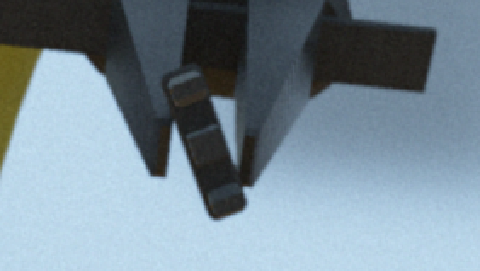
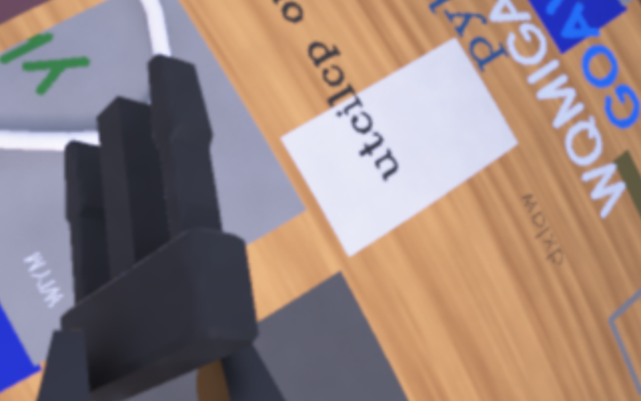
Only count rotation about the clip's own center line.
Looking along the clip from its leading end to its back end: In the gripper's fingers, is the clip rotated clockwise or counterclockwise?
Counterclockwise

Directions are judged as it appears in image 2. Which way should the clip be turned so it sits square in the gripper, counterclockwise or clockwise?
Counterclockwise

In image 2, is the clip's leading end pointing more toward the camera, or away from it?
Away

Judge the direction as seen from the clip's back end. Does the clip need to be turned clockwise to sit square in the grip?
No

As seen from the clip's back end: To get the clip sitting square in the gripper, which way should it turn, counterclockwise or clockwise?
Counterclockwise
